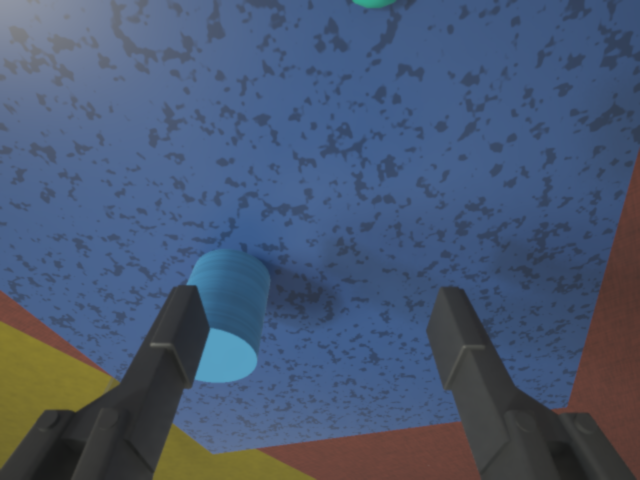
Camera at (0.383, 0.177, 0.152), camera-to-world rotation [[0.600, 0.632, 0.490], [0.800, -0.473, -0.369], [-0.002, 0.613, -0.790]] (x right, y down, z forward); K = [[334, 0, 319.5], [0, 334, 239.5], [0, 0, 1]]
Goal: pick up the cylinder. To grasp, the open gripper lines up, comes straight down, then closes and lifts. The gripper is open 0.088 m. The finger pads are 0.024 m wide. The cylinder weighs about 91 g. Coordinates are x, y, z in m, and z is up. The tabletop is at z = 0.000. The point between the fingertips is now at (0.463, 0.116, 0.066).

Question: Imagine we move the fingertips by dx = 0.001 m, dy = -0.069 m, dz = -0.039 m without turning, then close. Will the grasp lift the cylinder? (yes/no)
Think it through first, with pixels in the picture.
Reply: Open fingertips: (141, 304) and (299, 305)
Their height above the table: 0.028 m
Way in: clear.
The fingers overlap it by 0.029 m from their tips.
Width at the pads: 0.047 m
Once gripped, the pads press on it head-on.
Weight: about 91 g
Center of mass: (222, 313), 0.006 m horizontally from the middle of where it's gripped
The pads can hold that.
Answer: yes

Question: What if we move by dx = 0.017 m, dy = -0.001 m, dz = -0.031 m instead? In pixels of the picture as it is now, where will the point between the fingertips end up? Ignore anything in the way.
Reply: (337, 279)

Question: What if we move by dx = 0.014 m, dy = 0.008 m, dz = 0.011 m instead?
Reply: (358, 342)

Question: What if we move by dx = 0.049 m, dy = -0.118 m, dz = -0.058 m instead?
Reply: (229, 347)

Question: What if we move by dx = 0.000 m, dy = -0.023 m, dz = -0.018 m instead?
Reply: (278, 297)

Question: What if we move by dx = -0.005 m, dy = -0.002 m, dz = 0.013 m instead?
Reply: (305, 331)

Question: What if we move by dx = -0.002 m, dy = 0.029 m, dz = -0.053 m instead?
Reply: (364, 195)

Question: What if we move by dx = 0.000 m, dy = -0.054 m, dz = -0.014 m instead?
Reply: (229, 330)
